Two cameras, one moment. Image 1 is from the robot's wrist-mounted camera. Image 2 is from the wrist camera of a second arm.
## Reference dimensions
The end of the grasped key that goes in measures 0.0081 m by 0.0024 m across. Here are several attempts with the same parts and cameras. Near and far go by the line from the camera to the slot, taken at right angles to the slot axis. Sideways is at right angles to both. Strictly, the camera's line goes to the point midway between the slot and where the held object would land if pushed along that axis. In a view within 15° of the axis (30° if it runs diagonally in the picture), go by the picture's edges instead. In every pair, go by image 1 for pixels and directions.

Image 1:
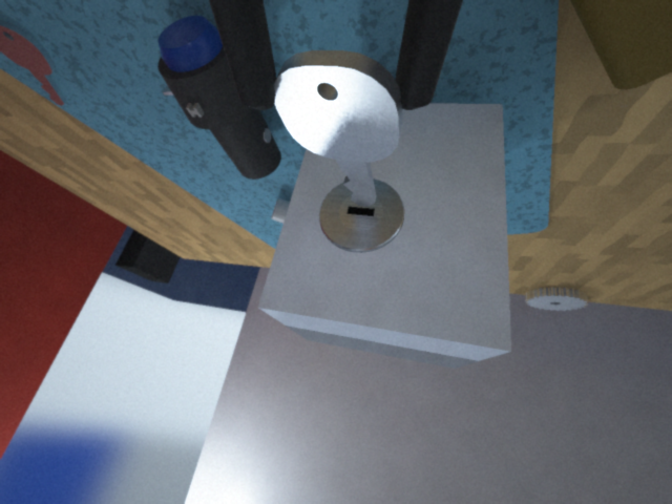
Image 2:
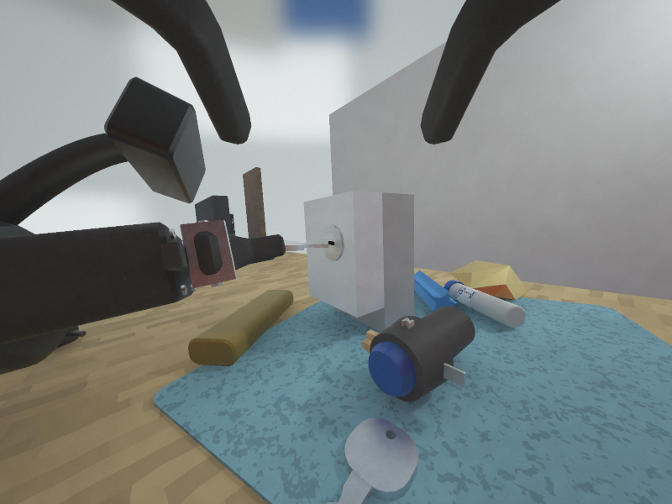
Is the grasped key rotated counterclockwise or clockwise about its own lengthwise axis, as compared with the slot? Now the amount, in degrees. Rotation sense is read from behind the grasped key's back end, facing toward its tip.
6° clockwise

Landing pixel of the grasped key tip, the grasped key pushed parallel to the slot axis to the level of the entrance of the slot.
[364, 207]

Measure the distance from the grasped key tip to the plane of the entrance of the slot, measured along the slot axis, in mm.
2.5

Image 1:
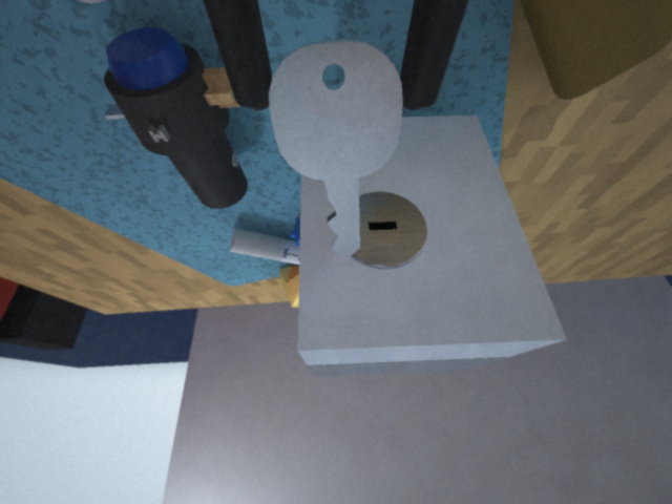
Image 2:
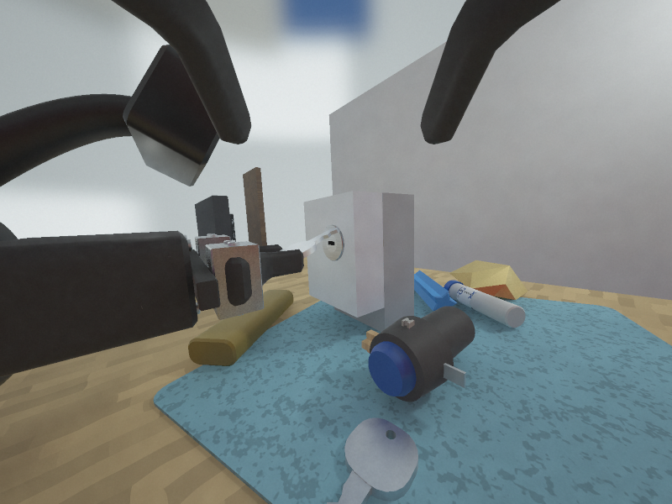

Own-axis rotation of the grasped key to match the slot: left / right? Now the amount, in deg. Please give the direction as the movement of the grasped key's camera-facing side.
1° right

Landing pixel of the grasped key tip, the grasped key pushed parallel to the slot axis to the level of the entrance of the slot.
[345, 258]

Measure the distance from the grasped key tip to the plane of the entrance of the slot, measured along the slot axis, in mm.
2.7

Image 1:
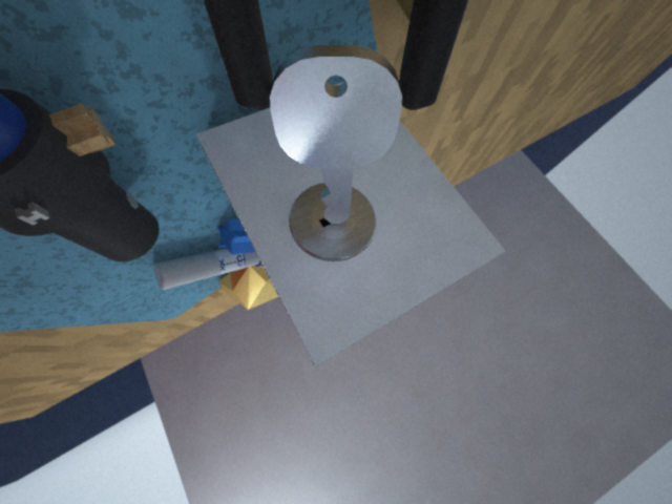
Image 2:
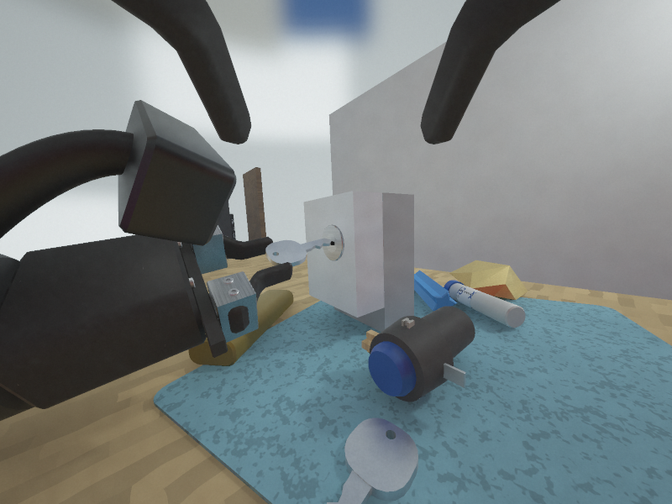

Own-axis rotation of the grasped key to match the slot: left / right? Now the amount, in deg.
30° right

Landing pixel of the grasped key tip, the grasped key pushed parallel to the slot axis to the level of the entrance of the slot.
[335, 221]

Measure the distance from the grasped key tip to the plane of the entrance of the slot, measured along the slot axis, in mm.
0.8

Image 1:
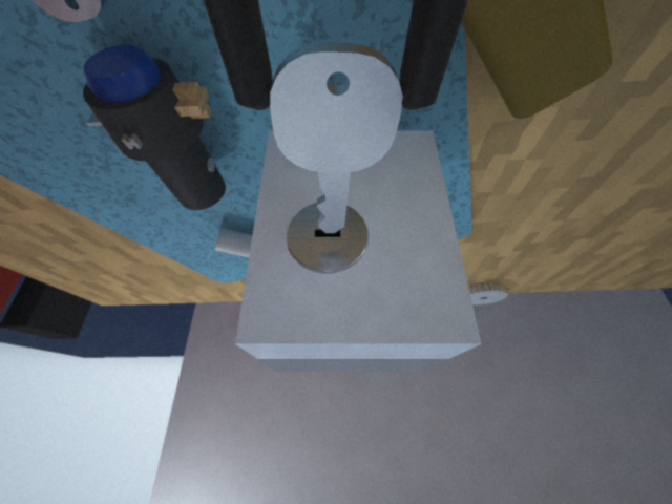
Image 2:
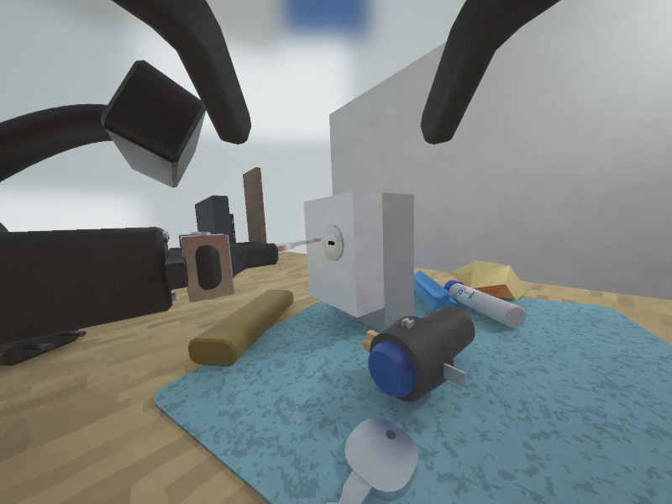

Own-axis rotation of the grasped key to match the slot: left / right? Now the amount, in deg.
2° left

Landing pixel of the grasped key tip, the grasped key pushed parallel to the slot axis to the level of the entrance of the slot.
[330, 243]

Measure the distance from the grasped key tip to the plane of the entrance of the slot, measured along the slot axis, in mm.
7.8

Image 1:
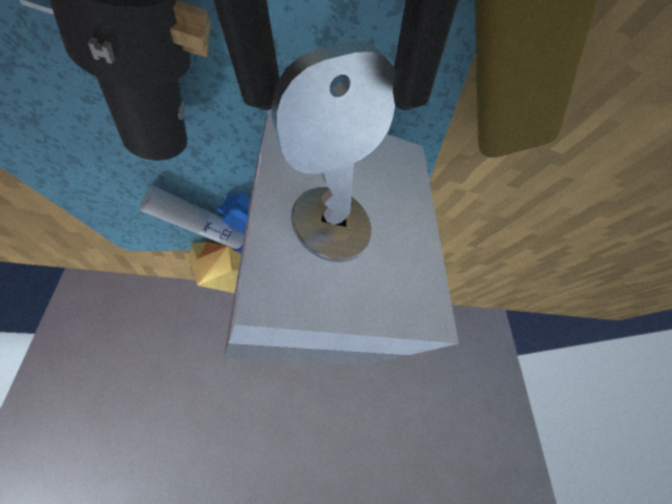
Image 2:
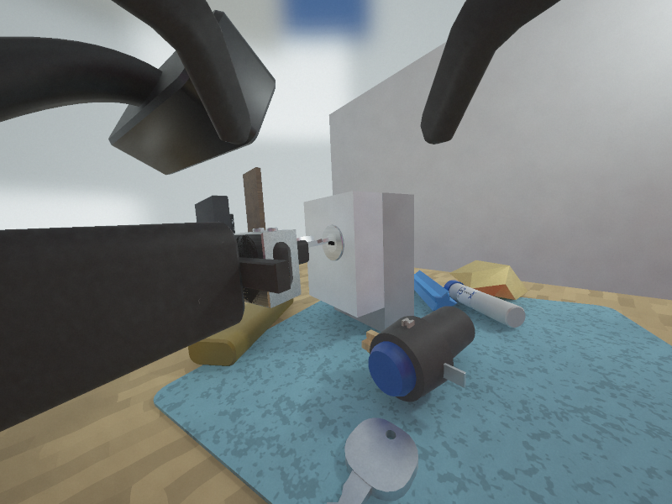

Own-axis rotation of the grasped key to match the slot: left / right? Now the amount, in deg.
23° left

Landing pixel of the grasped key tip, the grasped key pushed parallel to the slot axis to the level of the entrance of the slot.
[332, 226]

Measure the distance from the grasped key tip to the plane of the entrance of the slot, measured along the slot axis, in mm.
3.6

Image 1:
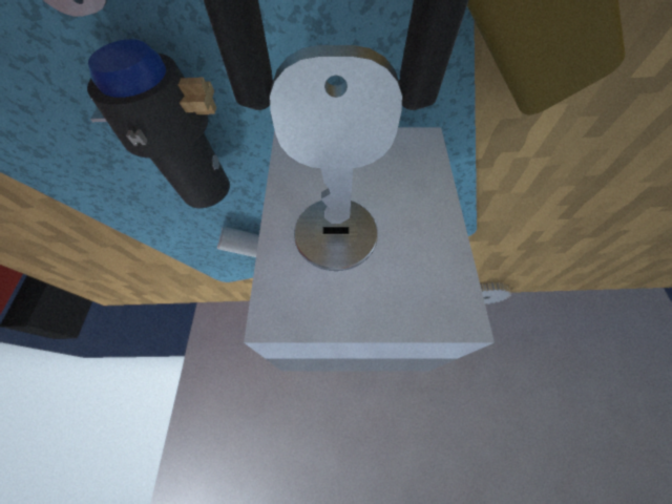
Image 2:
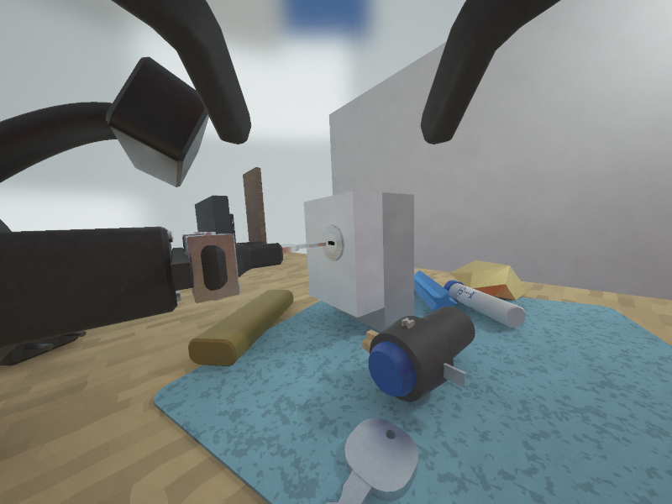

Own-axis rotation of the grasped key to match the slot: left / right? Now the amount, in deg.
0°

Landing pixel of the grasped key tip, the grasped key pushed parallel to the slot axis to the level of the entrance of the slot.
[335, 230]

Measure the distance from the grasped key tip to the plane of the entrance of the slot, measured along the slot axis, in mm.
5.7
